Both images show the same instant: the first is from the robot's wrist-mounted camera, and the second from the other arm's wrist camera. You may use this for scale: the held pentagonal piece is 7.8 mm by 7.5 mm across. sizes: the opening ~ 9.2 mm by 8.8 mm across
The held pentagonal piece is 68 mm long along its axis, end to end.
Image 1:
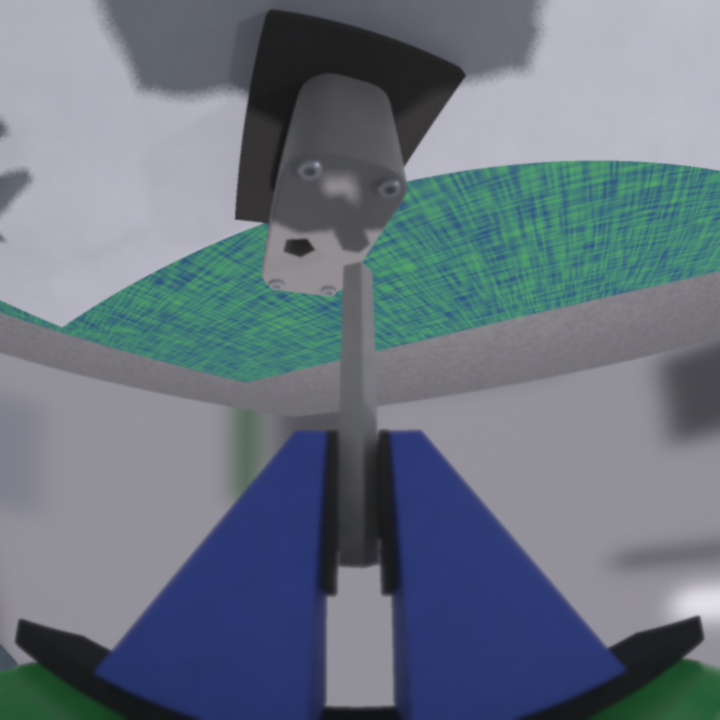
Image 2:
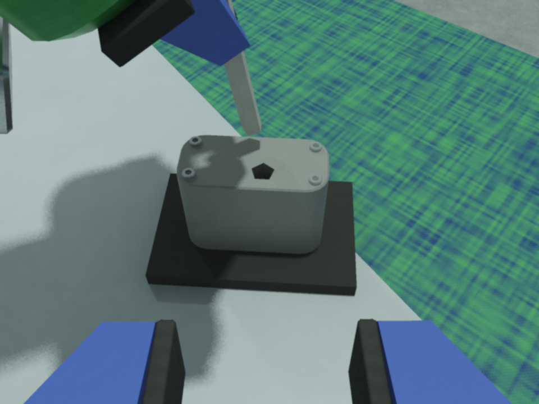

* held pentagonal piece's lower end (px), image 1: [356, 271]
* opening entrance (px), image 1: [298, 247]
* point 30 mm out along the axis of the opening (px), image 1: [292, 349]
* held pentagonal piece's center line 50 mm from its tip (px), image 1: [356, 471]
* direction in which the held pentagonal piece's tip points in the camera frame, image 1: [-0.01, -0.89, 0.45]
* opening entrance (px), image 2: [262, 171]
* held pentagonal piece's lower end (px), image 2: [252, 128]
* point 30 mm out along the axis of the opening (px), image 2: [261, 113]
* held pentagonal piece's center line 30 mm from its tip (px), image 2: [237, 70]
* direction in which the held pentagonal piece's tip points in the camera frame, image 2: [0.15, 0.56, 0.81]
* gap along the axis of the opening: 8.7 mm
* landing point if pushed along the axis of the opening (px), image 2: [253, 144]
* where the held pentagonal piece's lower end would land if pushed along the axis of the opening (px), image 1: [355, 245]
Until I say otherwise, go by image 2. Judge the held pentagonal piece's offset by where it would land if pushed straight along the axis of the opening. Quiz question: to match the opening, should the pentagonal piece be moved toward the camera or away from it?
Toward it
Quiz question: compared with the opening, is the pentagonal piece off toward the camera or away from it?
Away from it
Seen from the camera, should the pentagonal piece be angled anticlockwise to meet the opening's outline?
No
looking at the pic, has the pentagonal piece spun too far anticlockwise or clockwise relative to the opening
anticlockwise
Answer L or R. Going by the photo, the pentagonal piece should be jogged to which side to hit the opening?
R
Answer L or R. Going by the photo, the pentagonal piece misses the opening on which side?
L
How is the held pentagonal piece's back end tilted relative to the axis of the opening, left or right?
left
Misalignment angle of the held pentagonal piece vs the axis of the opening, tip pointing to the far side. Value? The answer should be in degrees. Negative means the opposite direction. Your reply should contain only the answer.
4
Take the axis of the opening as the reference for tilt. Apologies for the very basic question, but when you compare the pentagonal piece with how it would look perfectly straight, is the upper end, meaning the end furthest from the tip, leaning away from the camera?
No
